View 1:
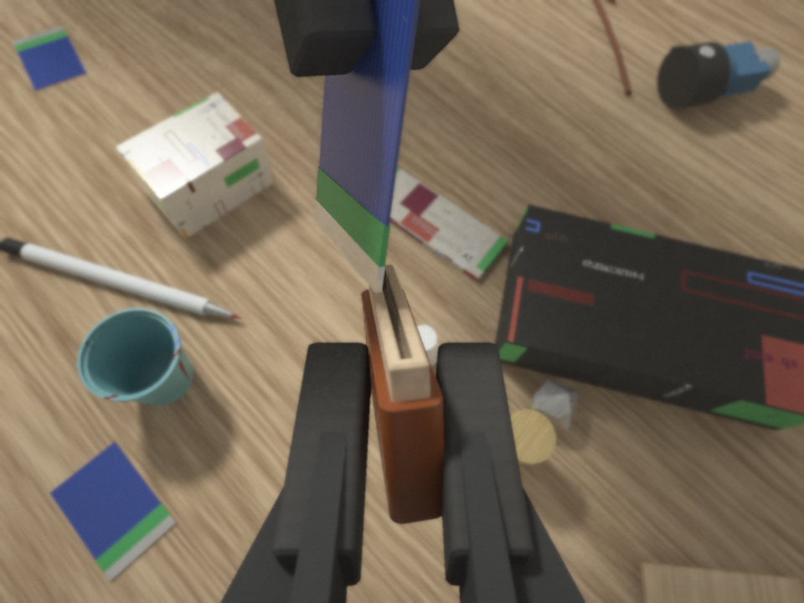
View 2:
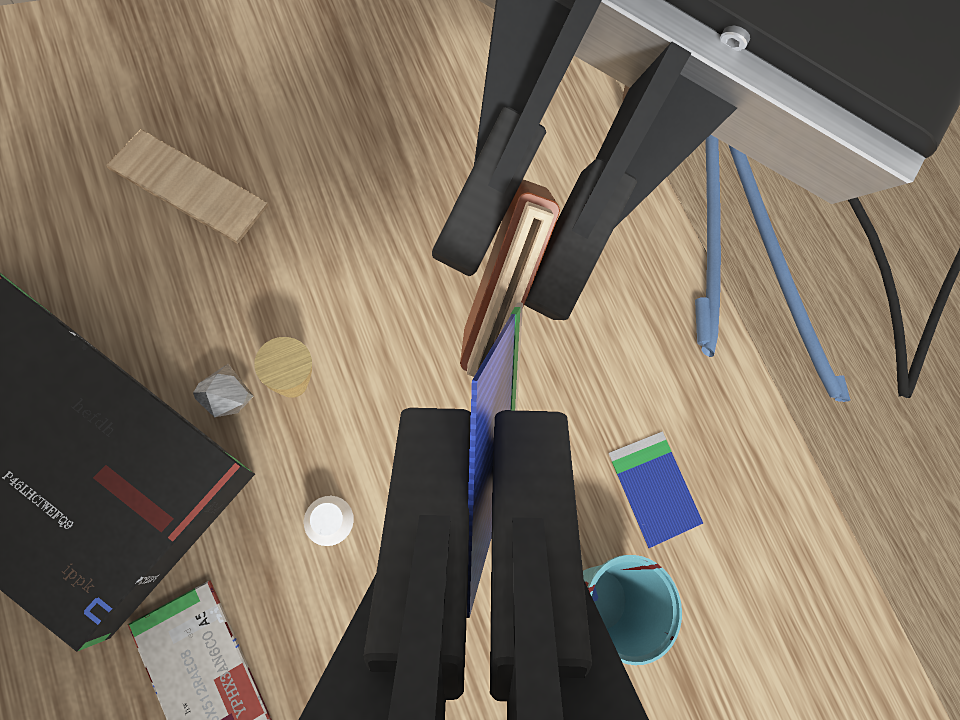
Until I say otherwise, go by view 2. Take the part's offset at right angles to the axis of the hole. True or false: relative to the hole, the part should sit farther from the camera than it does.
False
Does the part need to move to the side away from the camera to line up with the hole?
No
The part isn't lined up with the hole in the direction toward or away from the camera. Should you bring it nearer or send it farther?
Nearer
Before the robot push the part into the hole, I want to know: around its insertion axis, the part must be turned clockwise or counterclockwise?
Clockwise
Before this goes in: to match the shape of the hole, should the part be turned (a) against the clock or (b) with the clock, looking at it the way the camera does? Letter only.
b
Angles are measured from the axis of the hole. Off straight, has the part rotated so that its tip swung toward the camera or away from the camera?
Away from the camera
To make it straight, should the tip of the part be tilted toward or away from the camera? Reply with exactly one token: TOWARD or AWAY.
TOWARD
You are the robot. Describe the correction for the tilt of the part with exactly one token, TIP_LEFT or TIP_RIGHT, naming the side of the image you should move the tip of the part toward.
TIP_LEFT
